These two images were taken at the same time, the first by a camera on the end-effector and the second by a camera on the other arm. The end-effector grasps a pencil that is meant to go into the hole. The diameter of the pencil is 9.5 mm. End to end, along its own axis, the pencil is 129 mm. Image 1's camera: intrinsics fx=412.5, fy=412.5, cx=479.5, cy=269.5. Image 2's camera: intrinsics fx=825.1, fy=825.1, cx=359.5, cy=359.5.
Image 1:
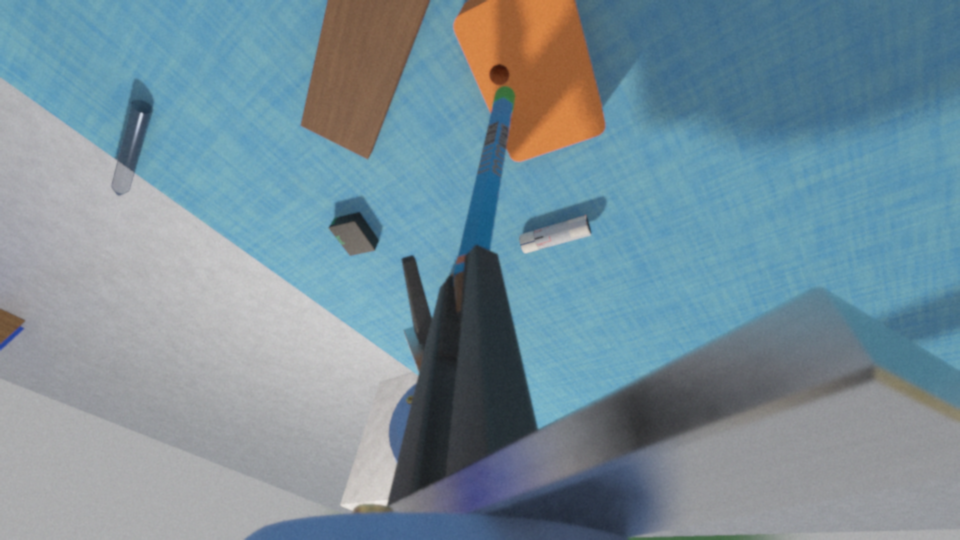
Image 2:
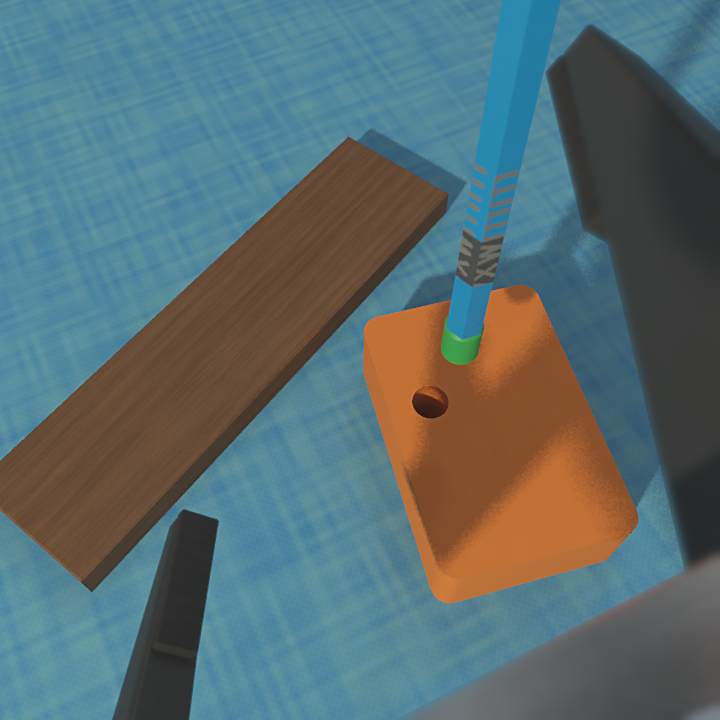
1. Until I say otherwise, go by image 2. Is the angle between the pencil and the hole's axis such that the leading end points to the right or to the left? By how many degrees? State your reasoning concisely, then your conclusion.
Leading end at (459, 350)
50 mm back along its center line: (485, 223)
If it were straight, that would be at (486, 222)
The difference has a component of 0.6 px to the left
At about 5.04 px/mm, that's 0.6 / 5.04 = 0.1 mm
Its back end leans asin(0.1 / 50) = 0° that way
Final answer: 0 deg

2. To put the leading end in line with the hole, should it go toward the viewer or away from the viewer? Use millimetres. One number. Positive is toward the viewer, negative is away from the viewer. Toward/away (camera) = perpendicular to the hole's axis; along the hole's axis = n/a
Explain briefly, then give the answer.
Image 2: leading end at (459, 350), hole at (430, 402)
Image 1: leading end at (505, 95), hole at (499, 74)
Let g be the gap along the axis, d the offset away from image 2's camera, and s the offset to the right in image 2
s ≈ 5.0 mm
In image 2 it looks 14.1 mm out along the axis: 0.46 g + 0.89 d - 0.02 s = 14.1
In image 1 it looks 7.6 mm out along the axis: 0.36 g - 0.92 d - 0.15 s = 7.6
Solving: g = 27.6 mm, d = 1.7 mm
Final answer: 1.7

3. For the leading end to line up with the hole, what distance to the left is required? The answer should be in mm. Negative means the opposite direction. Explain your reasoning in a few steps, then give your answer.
Leading end at (459, 350), hole at (430, 402)
Gap along the axis ≈ 27.6 mm
Pushed straight in, it lands at (448, 400)
Its miss has a component of 17.8 px to the right
Scale that way ≈ 3.58 px/mm
Offset = 17.8 / 3.58 = 5.0 mm
Final answer: 5.0

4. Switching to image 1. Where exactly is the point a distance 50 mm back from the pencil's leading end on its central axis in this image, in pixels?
(493, 153)

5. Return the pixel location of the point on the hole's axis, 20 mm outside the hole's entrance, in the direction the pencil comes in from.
(495, 91)

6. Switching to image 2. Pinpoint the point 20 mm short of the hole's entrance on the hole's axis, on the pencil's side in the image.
(436, 366)

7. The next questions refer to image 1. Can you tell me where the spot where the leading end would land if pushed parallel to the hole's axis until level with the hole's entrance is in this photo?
(509, 72)
